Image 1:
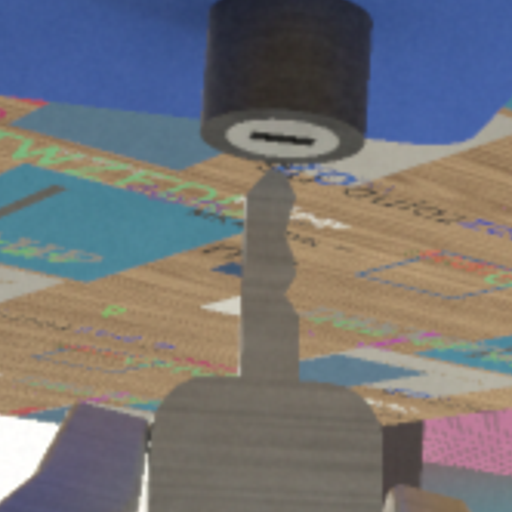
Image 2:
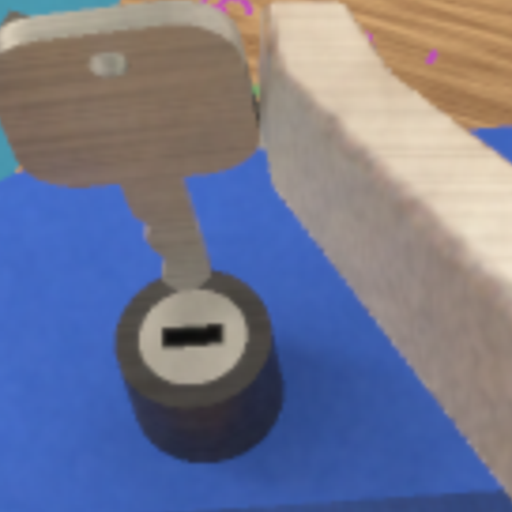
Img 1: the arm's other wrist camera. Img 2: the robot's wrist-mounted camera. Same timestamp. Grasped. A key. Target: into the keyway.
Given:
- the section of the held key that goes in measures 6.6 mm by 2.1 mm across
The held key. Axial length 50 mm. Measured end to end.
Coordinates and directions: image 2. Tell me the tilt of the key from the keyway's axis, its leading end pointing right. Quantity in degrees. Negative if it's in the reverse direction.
2
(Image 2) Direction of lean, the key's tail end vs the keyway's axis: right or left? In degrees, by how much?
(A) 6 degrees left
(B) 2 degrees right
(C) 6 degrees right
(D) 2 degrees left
D
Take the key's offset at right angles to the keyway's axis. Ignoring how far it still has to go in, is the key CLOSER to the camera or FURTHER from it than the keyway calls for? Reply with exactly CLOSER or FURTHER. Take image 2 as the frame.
FURTHER
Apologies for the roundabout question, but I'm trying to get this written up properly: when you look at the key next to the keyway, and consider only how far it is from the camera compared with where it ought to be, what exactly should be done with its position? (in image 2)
Move it closer to the camera
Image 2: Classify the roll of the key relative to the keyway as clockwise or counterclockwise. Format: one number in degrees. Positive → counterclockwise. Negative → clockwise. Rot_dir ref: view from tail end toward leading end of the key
0
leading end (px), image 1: (274, 173)
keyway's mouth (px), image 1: (282, 138)
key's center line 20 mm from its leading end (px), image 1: (269, 343)
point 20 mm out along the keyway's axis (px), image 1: (270, 313)
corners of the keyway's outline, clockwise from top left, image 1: (251, 130), (316, 138), (312, 146), (248, 138)
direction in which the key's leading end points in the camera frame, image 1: [0.03, -0.99, 0.17]
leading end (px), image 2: (186, 283)
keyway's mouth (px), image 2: (192, 336)
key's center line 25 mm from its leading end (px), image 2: (147, 165)
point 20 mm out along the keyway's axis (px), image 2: (167, 242)
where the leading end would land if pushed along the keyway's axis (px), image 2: (189, 293)
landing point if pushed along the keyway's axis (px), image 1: (276, 154)
